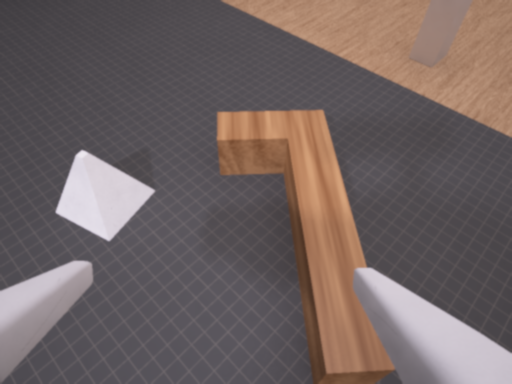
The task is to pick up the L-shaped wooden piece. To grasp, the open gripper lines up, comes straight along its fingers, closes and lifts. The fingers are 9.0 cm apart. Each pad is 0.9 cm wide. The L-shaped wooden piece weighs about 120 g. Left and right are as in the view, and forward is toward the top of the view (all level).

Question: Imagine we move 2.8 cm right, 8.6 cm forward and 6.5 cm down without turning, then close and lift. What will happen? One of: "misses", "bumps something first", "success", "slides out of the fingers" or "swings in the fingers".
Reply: success

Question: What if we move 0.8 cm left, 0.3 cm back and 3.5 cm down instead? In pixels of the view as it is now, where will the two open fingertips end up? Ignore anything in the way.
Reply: [100, 316] and [315, 321]

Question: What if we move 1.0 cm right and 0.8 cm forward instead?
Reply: [127, 251] and [376, 257]
